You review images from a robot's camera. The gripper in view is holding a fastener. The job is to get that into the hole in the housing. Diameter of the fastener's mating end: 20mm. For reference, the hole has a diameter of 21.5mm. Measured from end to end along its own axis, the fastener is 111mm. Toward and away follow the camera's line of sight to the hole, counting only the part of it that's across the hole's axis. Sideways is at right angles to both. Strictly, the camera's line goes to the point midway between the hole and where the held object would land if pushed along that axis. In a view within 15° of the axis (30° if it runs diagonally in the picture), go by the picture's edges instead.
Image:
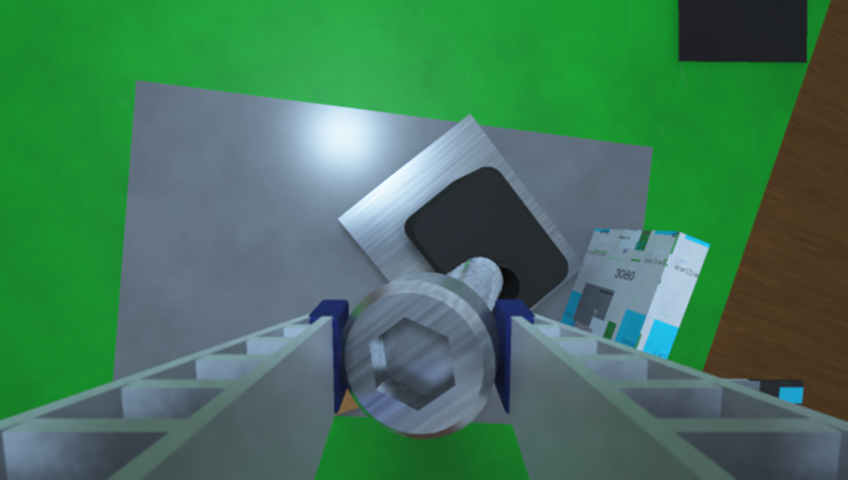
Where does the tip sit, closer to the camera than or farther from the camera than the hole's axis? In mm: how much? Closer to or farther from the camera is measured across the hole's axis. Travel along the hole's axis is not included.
Closer, 24.7 mm

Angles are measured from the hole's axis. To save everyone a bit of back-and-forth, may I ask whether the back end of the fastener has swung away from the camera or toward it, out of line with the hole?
Toward

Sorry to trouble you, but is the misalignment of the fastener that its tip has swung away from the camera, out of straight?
Yes

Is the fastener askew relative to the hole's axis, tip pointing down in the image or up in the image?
Up

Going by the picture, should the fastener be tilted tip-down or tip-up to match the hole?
tip-down

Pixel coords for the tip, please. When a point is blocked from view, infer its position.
(479, 279)

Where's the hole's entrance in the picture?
(500, 287)

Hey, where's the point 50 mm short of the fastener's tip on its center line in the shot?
(462, 301)

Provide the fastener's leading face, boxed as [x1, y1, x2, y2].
[459, 258, 501, 300]

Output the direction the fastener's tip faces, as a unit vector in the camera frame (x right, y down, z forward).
[0.24, -0.06, 0.97]

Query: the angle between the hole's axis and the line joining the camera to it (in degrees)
19°

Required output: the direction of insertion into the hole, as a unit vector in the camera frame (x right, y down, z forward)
[-0.11, -0.05, 0.99]

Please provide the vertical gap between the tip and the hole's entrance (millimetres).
44.6 mm

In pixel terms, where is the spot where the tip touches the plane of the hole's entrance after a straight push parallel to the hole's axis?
(459, 268)

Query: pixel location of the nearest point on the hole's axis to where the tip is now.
(530, 302)

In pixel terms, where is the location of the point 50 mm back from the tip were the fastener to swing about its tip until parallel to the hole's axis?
(518, 299)
